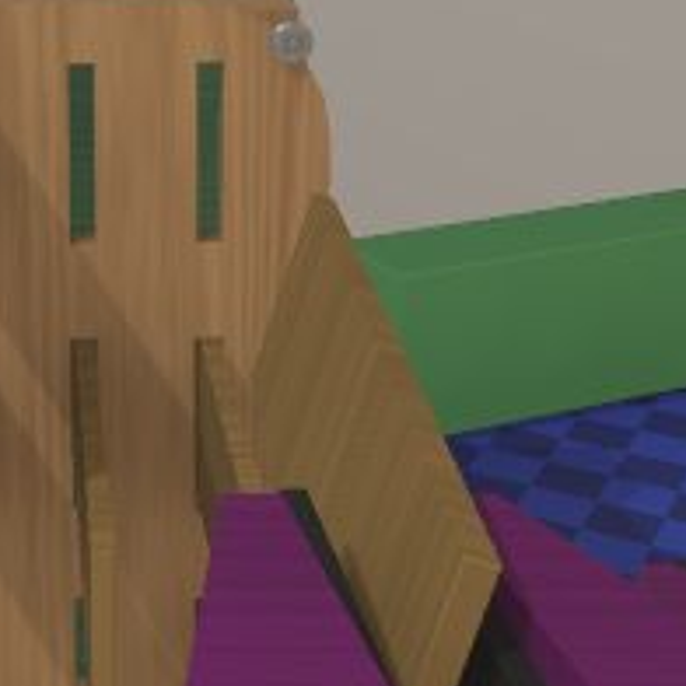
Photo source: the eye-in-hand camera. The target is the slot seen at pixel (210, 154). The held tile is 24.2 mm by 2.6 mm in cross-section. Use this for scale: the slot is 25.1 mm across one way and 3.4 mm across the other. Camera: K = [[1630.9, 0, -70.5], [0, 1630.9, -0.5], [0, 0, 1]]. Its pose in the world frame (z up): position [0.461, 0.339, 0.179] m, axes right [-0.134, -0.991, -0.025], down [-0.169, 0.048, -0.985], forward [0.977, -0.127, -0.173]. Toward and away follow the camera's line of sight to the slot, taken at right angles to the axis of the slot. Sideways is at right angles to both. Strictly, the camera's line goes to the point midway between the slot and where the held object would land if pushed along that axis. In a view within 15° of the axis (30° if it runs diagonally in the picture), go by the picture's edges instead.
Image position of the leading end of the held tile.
[291, 289]
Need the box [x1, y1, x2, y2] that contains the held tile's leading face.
[250, 192, 334, 383]
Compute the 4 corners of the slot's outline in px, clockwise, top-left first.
[198, 63], [224, 63], [223, 244], [197, 244]
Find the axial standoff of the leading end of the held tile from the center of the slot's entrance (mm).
24.8 mm
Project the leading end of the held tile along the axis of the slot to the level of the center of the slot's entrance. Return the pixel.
[262, 225]
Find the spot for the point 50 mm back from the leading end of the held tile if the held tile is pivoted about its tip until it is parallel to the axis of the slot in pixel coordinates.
[380, 482]
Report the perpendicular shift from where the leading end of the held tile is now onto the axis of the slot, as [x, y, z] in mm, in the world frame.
[1.3, 6.9, 9.9]
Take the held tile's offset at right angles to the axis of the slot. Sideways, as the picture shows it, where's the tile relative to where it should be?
Too far right
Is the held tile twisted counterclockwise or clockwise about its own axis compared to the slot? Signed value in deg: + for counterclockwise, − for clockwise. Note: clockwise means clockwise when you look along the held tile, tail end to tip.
-18
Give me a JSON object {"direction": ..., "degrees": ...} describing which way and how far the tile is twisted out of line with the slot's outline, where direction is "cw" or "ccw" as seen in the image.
{"direction": "cw", "degrees": 18}
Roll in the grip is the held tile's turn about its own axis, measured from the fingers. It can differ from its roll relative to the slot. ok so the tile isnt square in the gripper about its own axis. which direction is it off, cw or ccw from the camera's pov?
cw
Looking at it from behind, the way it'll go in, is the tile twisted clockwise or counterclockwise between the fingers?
clockwise
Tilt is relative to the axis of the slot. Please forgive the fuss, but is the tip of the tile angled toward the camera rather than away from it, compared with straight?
No
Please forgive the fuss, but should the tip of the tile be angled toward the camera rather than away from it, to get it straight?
Yes
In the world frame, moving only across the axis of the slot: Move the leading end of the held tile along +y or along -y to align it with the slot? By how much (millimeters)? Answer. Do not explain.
+y, 6.9 mm
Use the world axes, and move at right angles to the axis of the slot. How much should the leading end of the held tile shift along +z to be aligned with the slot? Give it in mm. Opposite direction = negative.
9.9
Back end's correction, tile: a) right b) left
a
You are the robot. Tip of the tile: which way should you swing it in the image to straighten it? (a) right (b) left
b
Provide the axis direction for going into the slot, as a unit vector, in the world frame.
[0.98, -0.19, 0.00]
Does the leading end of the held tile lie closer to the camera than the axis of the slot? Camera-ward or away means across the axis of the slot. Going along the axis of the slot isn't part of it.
no
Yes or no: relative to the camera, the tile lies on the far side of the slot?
Yes
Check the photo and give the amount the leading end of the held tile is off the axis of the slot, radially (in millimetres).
12.1 mm
